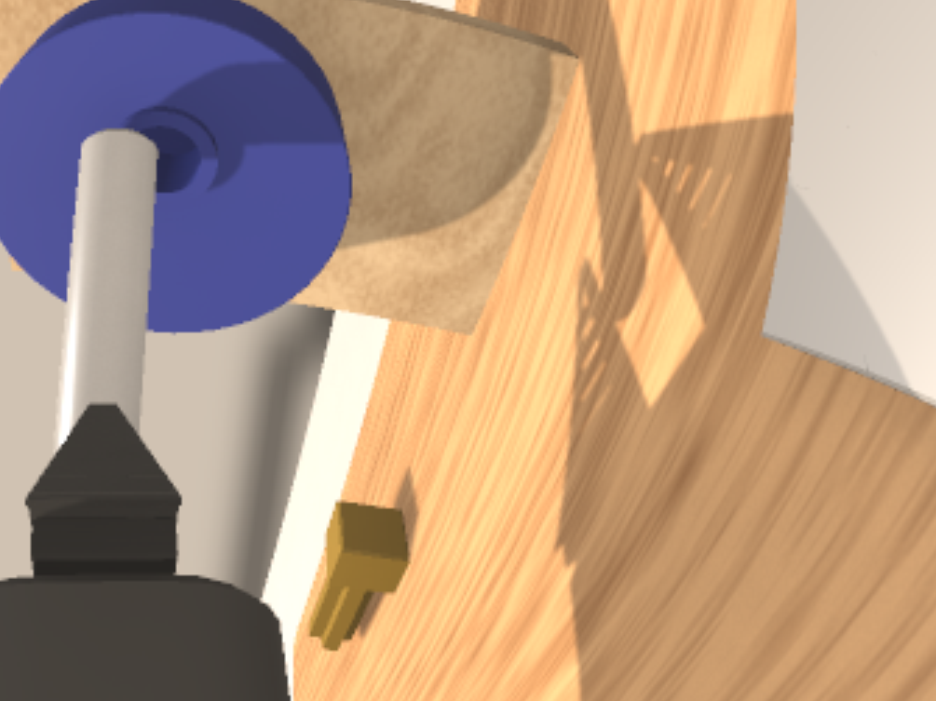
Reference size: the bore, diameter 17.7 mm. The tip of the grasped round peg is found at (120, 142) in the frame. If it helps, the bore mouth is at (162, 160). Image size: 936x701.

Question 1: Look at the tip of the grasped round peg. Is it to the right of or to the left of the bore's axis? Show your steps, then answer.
Tip at (120, 142), bore at (162, 160)
Gap along the axis ≈ 3.6 mm
Pushed straight in, it lands at (122, 135)
Its miss has a component of 45.3 px left
Scale that way ≈ 4.43 px/mm
Offset = 45.3 / 4.43 = 10.2 mm
So: Left
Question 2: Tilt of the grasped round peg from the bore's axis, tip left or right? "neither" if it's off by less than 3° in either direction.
Left
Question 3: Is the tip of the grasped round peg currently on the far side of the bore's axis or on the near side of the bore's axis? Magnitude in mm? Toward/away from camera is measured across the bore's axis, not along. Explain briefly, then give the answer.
Tip at (120, 142), bore at (162, 160)
Gap along the axis ≈ 3.6 mm
Pushed straight in, it lands at (122, 135)
Its miss has a component of 12.0 px to the near side
Scale that way ≈ 3.78 px/mm
Offset = 12.0 / 3.78 = 3.2 mm
So: 3.2 mm to the near side
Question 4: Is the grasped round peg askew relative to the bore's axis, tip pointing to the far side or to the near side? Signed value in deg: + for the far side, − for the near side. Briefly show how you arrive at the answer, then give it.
If it were straight, the grasped round peg would be seen about 28° from end-on
It's seen about 59° from end-on
Its back end leans 59 - 28 = 31° to the far side, so its tip points to the near side
So: -31
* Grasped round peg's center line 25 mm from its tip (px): (111, 243)
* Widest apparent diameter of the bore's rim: 78 px
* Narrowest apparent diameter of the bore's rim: 66 px
